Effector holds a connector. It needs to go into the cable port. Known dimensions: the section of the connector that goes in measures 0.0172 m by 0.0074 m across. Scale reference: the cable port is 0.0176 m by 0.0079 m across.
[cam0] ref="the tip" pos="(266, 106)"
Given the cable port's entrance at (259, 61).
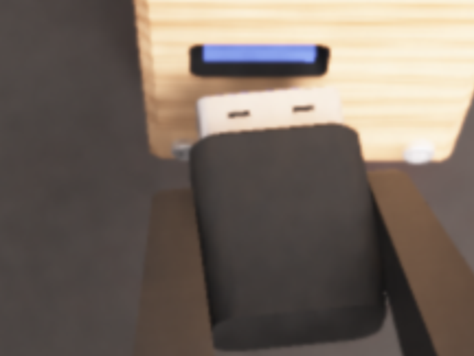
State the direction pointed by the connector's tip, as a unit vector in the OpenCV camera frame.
[-0.10, -0.87, 0.48]

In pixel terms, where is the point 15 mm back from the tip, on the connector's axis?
(282, 219)

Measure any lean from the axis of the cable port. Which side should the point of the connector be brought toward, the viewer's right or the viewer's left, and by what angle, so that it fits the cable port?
The viewer's right, 6°

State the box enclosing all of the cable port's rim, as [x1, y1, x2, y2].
[187, 43, 333, 78]

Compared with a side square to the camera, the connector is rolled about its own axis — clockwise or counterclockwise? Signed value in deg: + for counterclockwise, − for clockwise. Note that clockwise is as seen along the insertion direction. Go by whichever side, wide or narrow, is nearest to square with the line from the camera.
-6

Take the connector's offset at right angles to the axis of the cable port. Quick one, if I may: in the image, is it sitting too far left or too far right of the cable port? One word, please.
right

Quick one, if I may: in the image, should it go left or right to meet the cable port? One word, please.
left

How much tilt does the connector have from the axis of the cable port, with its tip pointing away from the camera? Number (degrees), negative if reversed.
0

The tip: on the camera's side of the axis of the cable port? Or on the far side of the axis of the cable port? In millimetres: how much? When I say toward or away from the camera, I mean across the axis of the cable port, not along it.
1 mm to the camera's side

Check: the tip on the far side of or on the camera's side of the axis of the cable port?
Camera's side

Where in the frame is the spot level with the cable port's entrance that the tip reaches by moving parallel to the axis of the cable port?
(266, 55)

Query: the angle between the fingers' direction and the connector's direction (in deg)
26
